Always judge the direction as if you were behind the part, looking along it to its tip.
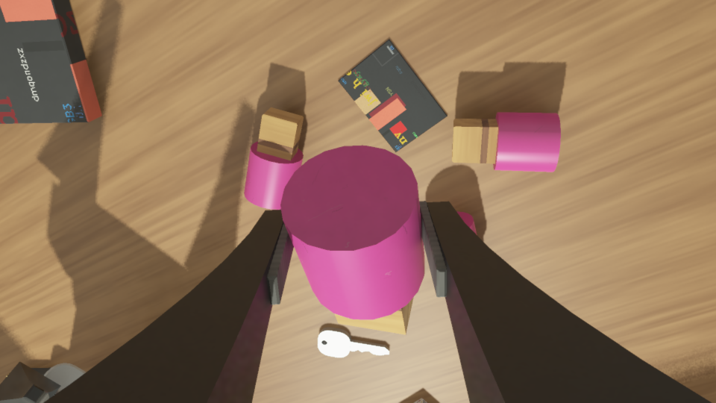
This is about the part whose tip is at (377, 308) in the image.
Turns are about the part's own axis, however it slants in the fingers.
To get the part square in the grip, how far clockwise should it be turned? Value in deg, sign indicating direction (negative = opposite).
-16
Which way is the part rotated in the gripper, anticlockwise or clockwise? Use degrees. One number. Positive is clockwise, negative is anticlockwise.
16
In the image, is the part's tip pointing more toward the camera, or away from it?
away
